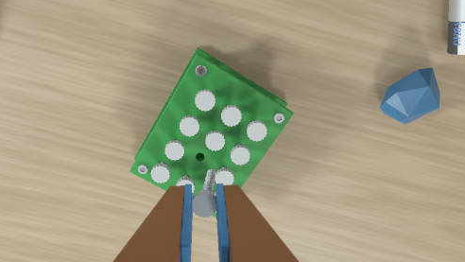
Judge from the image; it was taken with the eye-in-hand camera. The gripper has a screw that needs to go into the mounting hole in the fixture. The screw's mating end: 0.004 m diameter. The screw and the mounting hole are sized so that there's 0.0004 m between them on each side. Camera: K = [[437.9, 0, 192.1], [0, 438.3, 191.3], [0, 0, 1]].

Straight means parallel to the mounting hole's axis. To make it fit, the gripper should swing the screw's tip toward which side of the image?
Left
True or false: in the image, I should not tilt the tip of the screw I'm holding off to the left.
False
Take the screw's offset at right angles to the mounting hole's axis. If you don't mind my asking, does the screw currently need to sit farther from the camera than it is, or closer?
farther
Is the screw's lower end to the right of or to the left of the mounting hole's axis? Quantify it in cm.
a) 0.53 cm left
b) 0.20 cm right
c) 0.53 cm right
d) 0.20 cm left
c
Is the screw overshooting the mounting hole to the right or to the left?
right
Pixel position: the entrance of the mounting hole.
x=200, y=157
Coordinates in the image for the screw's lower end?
x=211, y=173
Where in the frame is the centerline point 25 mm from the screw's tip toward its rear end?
x=205, y=200
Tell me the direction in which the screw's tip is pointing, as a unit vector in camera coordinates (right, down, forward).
[0.13, -0.44, 0.89]
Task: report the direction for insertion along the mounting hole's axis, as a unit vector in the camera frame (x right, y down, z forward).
[0.02, -0.44, 0.90]
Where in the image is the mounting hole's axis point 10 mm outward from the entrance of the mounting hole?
x=199, y=164
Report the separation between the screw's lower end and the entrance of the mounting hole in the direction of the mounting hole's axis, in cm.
4.46 cm
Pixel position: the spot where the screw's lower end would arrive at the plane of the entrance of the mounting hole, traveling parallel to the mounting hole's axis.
x=209, y=137
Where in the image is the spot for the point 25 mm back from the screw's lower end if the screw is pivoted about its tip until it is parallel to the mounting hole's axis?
x=212, y=200
